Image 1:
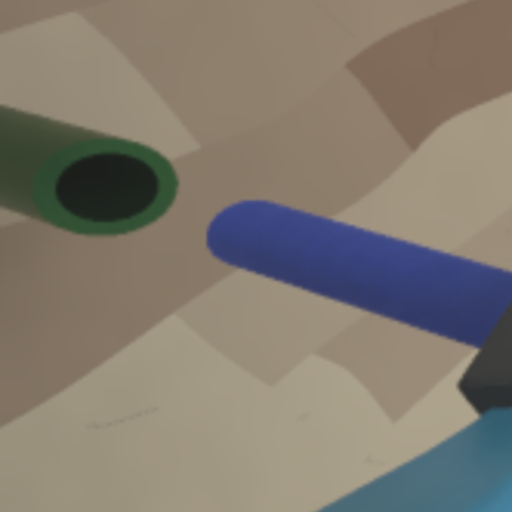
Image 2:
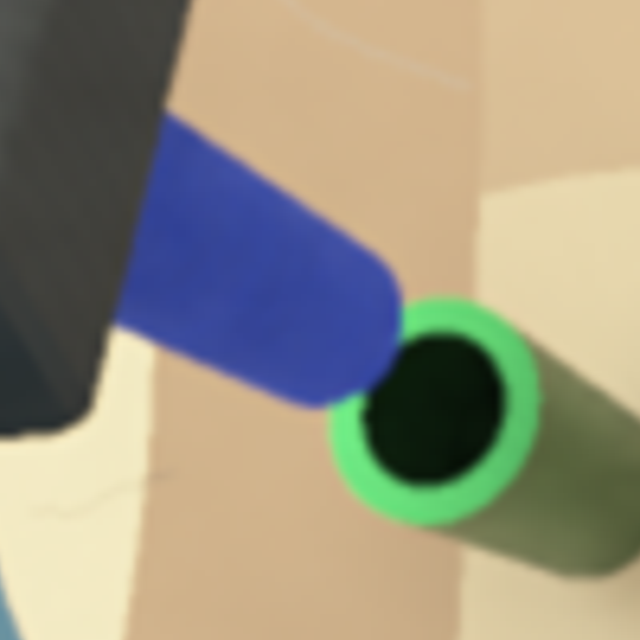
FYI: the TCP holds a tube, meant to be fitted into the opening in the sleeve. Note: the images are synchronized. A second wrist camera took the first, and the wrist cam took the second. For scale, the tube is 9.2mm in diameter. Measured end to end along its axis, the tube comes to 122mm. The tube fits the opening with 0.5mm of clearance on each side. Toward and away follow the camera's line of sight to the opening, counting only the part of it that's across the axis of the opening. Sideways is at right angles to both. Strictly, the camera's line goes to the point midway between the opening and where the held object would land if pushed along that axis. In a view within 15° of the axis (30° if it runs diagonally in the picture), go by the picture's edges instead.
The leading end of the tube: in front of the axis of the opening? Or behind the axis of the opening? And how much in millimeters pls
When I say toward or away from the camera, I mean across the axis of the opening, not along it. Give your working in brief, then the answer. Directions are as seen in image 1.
Image 1: tip at [251, 233], opening at [109, 187]
Image 2: tip at [324, 322], opening at [434, 408]
Let g be the gap along the axis, d the offset away from image 1's camera, and s the offset downward in image 1
s ≈ 0.1 mm
In image 1 it looks 13.6 mm out along the axis: 0.4 g + 0.91 d = 13.6
In image 2 it looks 7.8 mm out along the axis: 0.29 g - 0.5 d - 0.81 s = 7.8
Solving: g = 30.1 mm, d = 1.7 mm
Answer: 1.7 mm behind
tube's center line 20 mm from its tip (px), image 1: [351, 264]
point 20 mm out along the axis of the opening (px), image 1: [193, 213]
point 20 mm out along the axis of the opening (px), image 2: [348, 363]
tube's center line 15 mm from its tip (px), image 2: [237, 274]
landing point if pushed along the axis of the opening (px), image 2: [456, 396]
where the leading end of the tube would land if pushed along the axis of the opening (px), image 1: [123, 193]
